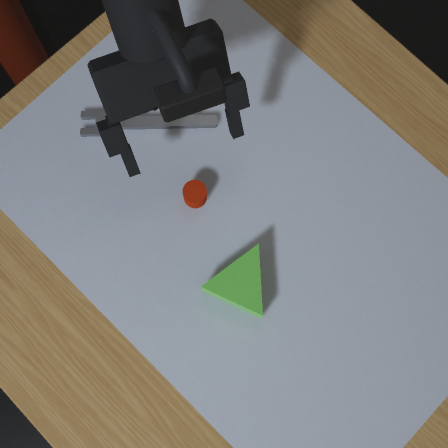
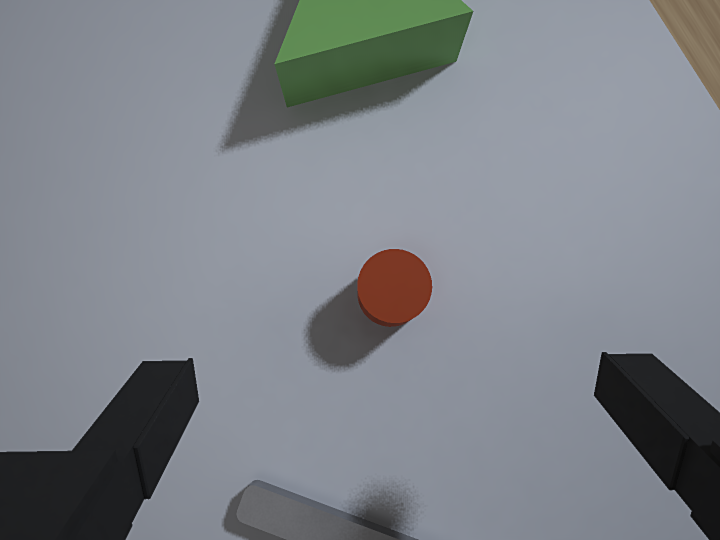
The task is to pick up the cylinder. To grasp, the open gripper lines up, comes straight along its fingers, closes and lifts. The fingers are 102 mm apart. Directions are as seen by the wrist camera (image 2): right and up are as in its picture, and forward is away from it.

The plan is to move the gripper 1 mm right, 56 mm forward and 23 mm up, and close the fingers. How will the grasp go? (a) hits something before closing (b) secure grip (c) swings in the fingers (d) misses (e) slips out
b

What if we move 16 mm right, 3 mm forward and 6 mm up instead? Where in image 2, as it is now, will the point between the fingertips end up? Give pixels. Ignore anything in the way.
(457, 349)

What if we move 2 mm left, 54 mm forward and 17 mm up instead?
(380, 298)

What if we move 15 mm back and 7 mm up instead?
(402, 360)
